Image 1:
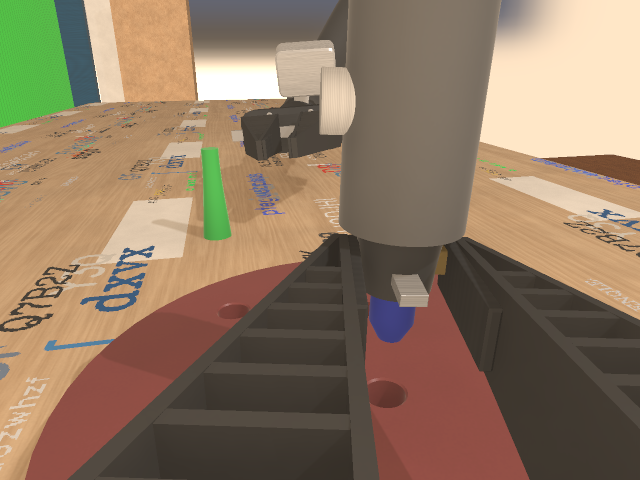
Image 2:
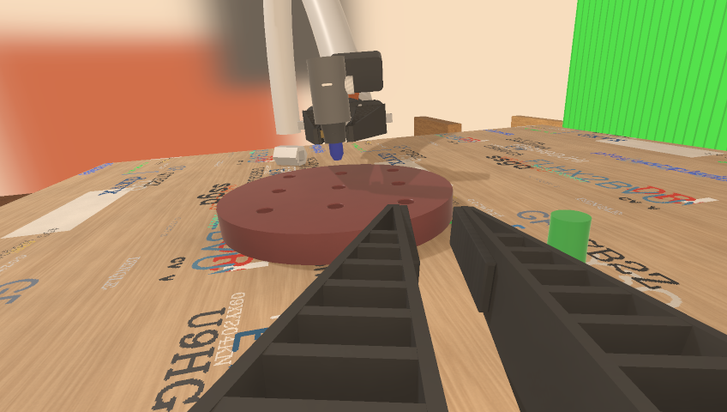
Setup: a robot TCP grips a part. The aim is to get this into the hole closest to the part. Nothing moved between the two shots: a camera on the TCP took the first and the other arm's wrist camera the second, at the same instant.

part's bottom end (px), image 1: [389, 335]
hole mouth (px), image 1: [384, 392]
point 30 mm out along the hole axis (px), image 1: [389, 293]
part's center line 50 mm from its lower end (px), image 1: [410, 128]
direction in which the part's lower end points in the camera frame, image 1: [-0.03, 0.93, 0.37]
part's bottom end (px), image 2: [337, 159]
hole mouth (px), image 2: [338, 187]
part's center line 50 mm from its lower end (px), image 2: [329, 94]
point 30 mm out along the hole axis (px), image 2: [335, 149]
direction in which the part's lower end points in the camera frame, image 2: [0.09, 0.94, 0.31]
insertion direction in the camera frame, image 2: [0.06, 0.94, 0.33]
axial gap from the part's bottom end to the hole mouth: 21.1 mm
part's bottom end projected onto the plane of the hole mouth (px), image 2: [339, 185]
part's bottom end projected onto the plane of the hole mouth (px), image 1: [386, 404]
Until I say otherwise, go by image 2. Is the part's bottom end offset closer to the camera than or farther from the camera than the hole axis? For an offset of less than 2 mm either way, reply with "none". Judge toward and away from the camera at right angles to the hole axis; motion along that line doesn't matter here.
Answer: farther
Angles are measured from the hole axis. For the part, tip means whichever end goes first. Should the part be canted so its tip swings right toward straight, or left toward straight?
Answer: Left
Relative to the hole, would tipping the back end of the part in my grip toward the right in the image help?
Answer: Yes
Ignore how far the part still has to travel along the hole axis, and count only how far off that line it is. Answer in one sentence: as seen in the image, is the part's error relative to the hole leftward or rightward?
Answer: Its error is rightward.
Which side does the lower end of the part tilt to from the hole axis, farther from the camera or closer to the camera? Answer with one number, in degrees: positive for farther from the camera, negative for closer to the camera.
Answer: -1
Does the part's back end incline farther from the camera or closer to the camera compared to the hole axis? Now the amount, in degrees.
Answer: farther, 1°
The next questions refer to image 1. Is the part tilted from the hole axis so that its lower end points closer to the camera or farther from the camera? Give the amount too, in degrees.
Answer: farther, 1°
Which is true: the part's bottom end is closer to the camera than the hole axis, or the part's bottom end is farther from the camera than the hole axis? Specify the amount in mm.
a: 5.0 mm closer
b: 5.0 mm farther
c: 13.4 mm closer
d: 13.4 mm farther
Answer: a
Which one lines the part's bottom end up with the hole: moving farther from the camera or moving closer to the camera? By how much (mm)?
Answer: farther, 5.0 mm
